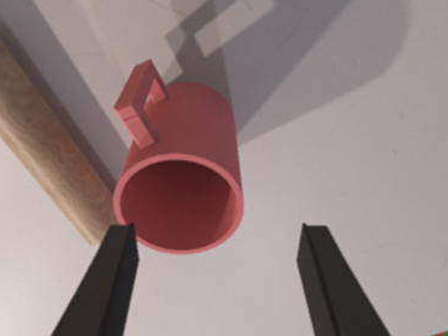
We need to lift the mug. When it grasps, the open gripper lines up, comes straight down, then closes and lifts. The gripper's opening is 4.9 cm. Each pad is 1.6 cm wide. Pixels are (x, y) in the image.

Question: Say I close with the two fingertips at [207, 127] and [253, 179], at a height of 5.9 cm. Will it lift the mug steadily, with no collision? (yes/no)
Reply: no
